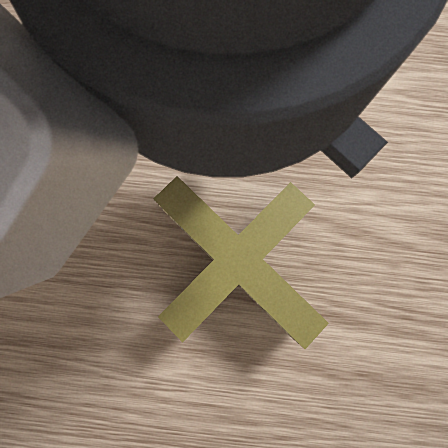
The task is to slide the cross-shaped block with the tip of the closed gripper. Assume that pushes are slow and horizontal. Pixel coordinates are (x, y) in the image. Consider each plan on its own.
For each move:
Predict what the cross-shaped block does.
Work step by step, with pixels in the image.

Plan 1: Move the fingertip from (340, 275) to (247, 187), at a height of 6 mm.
Center of mass: (237, 261)
Looking along the push, its line passes 34 mm right of the center of mass.
Pushing on the right turns it counterclockwise.
Answer: It slides, and turns counterclockwise by about 45° (seen from above).

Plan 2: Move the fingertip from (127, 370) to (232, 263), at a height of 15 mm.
Center of mass: (237, 261)
Looking along the push, its line passes 1 mm left of the center of mass.
That leaves almost no lever to turn it.
Answer: It slides along with almost no turn.

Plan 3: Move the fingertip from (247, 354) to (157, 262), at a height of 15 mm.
Center of mass: (237, 261)
Looking along the push, its line passes 29 mm left of the center of mass.
Pushing on the left turns it clockwise.
Answer: It slides, and turns clockwise by about 50° (seen from above).

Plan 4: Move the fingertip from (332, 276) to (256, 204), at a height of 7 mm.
Center of mass: (237, 261)
Looking along the push, its line passes 30 mm right of the center of mass.
Pushing on the right turns it counterclockwise.
Answer: It slides, and turns counterclockwise by about 35° (seen from above).

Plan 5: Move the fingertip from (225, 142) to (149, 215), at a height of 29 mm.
Center of mass: (237, 261)
Looking along the push, its line passes 45 mm right of the center of mass.
Pushing on the right turns it counterclockwise.
Answer: It slides, and turns counterclockwise by about 30° (seen from above).

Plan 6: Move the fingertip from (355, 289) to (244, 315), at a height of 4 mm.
Center of mass: (237, 261)
Looking along the push, its line passes 28 mm left of the center of mass.
Pushing on the left turns it clockwise.
Answer: It slides, and turns clockwise by about 40° (seen from above).
